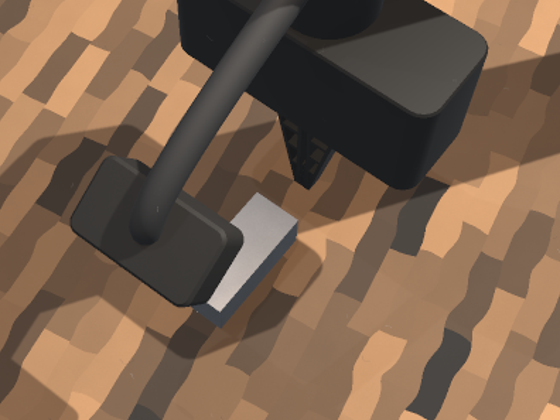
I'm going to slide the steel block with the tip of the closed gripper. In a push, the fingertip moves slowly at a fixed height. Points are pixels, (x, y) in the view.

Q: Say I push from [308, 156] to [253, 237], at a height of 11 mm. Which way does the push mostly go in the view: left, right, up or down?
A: down

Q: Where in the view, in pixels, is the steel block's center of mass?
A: [239, 259]

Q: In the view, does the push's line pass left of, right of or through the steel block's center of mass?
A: Through it

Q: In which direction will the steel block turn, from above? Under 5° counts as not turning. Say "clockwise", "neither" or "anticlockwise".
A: neither
